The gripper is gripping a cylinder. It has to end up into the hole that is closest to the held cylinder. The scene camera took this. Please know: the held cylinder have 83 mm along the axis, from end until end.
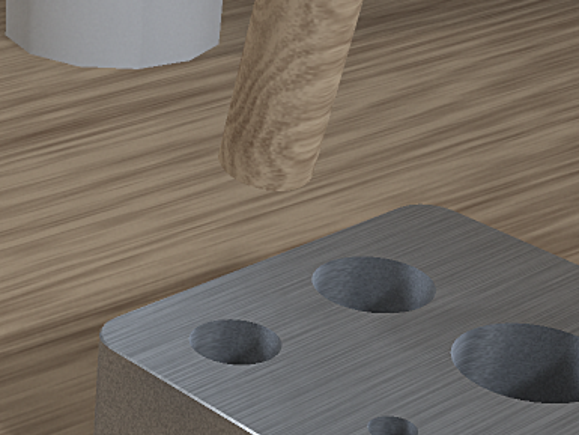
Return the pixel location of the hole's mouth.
[235, 341]
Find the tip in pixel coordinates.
[265, 163]
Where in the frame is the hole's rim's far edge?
[237, 319]
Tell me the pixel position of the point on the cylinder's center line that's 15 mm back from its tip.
[287, 80]
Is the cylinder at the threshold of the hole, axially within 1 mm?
No
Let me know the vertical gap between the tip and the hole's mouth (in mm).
32.5
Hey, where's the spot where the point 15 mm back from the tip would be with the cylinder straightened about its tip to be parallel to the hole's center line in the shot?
[276, 73]
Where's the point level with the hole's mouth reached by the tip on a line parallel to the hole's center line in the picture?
[245, 338]
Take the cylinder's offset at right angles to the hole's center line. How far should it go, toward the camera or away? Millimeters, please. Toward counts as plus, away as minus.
+1.4 mm
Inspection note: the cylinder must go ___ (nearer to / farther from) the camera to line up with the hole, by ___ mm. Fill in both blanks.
Nearer to, 1.4 mm
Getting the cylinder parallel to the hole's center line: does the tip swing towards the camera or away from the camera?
Towards
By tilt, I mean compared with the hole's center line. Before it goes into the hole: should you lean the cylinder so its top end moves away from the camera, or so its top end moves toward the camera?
away
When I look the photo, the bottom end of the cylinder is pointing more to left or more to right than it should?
left
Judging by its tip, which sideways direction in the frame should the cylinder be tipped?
Right
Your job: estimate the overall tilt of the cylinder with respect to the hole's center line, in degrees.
11
